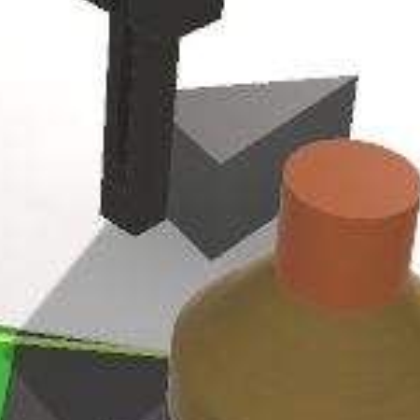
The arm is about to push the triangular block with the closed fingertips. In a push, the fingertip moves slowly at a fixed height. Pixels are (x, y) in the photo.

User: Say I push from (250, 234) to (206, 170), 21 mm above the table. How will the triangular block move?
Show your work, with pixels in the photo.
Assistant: In the photo, it goes mostly up.
The center of mass is at (236, 157). Projected to the push's height, it's at (237, 151).
The push's line passes left of the center of mass.
Pushing up, left of the center of mass, turns it clockwise.
Answer: It slides, and turns clockwise by about 30° (seen from above).
